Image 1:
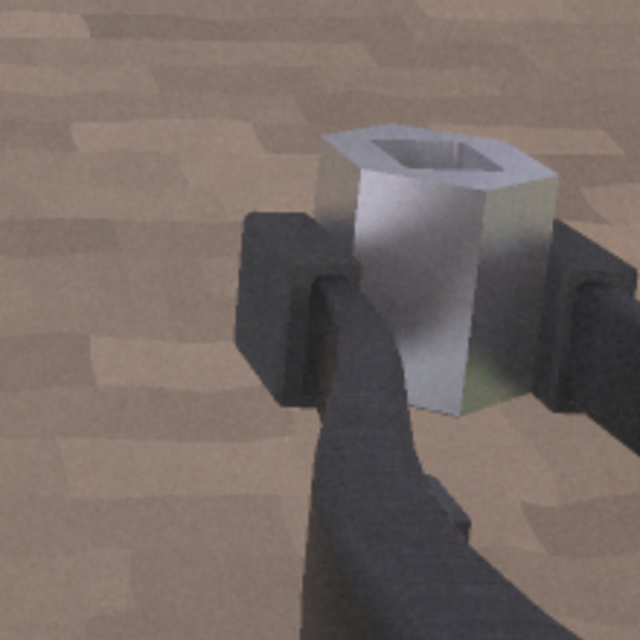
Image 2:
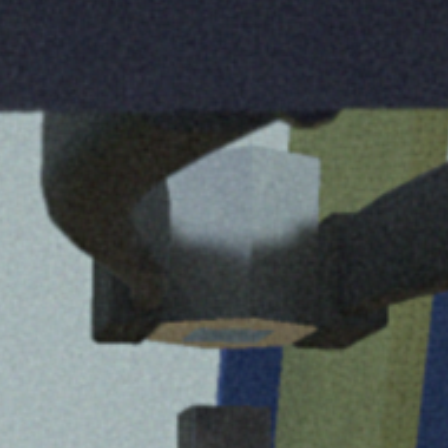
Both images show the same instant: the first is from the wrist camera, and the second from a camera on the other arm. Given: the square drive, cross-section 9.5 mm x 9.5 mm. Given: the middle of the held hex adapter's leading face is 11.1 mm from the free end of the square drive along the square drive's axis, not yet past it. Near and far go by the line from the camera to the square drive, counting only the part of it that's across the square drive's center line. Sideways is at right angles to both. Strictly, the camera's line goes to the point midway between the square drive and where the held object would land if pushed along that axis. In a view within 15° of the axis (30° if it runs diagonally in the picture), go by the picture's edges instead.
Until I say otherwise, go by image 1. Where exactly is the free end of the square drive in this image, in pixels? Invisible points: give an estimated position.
(406,496)
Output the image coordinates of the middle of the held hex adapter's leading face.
(411,368)
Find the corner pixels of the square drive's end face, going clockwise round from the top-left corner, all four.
(342,472), (434,474), (473,522), (376,519)
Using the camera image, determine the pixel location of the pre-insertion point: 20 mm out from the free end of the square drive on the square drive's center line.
(425,307)
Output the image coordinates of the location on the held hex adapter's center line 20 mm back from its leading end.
(432,182)
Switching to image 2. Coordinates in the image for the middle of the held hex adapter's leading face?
(227,335)
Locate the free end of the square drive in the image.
(222,410)
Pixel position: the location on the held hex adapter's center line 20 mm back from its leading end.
(229,192)
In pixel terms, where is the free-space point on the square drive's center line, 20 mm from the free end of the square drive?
(223,260)
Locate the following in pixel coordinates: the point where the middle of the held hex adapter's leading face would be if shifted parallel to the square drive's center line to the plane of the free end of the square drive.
(226,417)
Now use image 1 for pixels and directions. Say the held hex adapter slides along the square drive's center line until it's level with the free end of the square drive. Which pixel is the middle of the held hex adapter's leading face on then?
(401,469)
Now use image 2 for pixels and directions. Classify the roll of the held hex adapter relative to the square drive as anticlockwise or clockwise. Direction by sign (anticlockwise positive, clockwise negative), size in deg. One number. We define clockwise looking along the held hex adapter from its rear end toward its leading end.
+1
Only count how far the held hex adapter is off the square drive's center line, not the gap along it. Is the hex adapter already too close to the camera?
No
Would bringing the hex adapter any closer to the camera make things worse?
No
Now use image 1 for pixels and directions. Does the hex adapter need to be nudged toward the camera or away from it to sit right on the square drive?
Toward it
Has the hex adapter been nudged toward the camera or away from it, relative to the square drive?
Away from it
